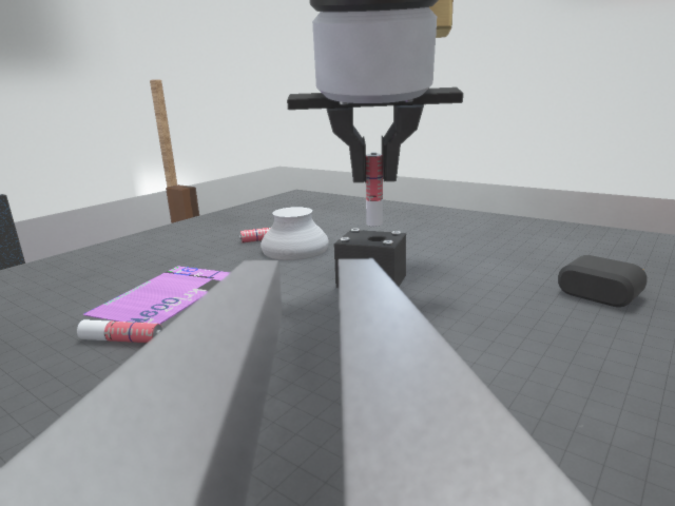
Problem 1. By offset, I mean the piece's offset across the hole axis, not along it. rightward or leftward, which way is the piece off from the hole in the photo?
leftward
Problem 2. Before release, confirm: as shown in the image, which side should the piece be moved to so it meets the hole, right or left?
Right
